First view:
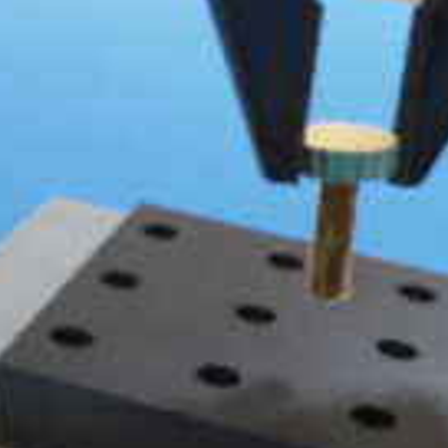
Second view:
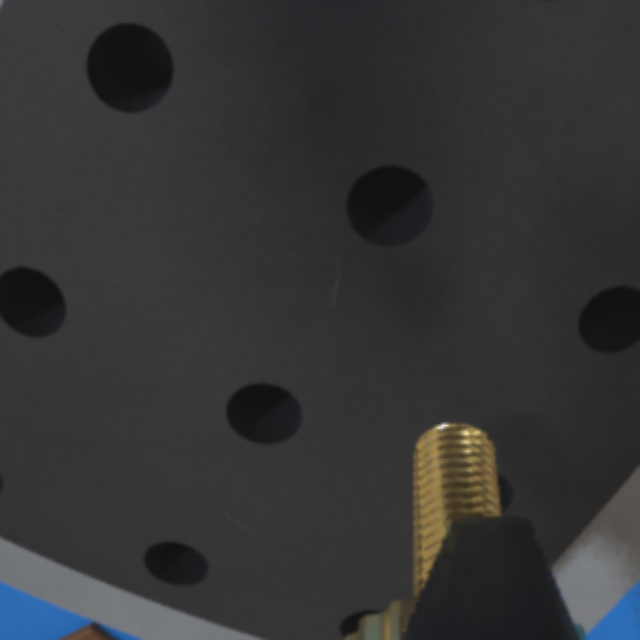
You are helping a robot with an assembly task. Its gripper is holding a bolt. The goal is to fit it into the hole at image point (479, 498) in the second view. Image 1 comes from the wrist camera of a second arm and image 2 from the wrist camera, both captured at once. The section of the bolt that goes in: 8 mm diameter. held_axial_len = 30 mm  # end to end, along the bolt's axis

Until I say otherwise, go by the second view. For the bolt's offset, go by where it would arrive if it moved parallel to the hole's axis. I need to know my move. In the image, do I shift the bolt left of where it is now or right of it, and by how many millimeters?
Right of it, 2 mm

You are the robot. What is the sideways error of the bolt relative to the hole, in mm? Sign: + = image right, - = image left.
-2 mm

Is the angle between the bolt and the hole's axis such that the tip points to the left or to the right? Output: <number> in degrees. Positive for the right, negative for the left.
6

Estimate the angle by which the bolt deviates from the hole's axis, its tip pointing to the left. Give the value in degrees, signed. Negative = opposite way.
-6

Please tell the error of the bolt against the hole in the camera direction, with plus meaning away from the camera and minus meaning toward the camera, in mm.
-21 mm
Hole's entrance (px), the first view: [218, 376]
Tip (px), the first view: [326, 296]
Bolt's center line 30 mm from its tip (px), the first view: [344, 137]
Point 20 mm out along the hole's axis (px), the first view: [237, 280]
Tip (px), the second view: [454, 449]
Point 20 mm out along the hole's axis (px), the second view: [508, 615]
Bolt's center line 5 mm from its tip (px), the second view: [455, 485]
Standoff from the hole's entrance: 14 mm
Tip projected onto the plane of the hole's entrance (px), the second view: [437, 370]
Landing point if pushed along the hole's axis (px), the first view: [310, 362]

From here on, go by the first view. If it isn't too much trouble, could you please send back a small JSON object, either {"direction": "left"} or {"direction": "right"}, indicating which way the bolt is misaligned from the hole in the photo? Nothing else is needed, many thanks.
{"direction": "right"}

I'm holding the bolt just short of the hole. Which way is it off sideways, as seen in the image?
Right.
